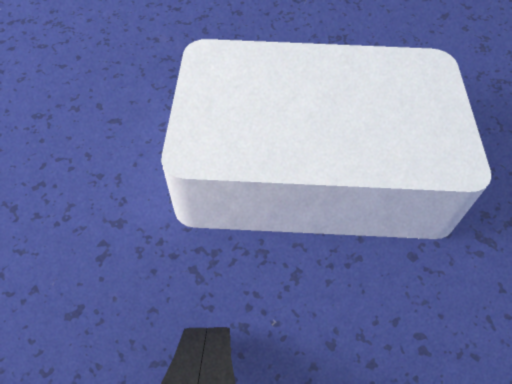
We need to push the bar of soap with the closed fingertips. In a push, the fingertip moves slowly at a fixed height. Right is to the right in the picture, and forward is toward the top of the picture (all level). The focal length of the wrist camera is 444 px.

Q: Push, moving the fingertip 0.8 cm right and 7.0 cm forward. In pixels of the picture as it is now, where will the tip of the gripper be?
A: (244, 129)

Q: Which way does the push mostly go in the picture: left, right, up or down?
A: up

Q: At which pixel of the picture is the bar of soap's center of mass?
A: (316, 135)

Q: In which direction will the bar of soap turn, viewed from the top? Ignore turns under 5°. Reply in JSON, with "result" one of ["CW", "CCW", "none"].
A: {"result": "CW"}
